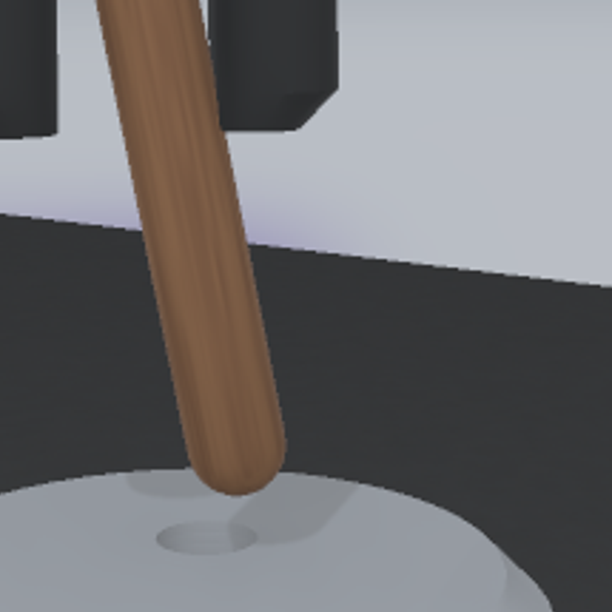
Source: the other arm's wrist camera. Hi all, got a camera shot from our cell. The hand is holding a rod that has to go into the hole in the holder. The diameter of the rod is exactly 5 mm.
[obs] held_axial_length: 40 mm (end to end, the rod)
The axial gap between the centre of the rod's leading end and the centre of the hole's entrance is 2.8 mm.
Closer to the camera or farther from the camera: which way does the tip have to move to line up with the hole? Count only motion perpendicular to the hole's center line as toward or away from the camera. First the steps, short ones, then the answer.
Tip at x=245, y=491, hole at x=206, y=537
Gap along the axis ≈ 2.8 mm
Pushed straight in, it lands at x=246, y=545
Its miss has a component of 8.2 px closer to the camera
Scale that way ≈ 6.59 px/mm
Offset = 8.2 / 6.59 = 1.2 mm
Final answer: farther
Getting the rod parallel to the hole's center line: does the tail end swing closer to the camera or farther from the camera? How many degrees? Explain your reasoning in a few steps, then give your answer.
If it were straight, the rod would be seen about 73° from end-on
It's seen about 69° from end-on
Its tail end leans 73 - 69 = 4° closer to the camera, so its tip points farther from the camera
Final answer: 4 deg farther
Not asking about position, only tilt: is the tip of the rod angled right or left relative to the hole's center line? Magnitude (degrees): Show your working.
Tip at x=245, y=491
20 mm back along its center line: x=169, y=110
If it were straight, that would be at x=241, y=99
The difference has a component of 71.9 px left
At about 20.02 px/mm, that's 71.9 / 20.02 = 3.6 mm
Its tail end leans asin(3.6 / 20) = 10° that way, so its tip points right
Final answer: 10 deg right
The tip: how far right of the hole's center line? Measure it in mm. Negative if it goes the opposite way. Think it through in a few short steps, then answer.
Tip at x=245, y=491, hole at x=206, y=537
Gap along the axis ≈ 2.8 mm
Pushed straight in, it lands at x=246, y=545
Its miss has a component of 39.4 px right
Scale that way ≈ 19.46 px/mm
Offset = 39.4 / 19.46 = 2.0 mm
Final answer: 2.0
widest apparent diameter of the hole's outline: 101 px
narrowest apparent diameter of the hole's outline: 34 px
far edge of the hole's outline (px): x=207, y=520
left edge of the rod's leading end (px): x=223, y=495
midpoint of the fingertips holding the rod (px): x=135, y=129
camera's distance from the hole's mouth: 9.4 cm
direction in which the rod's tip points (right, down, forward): [0.19, 0.97, 0.12]
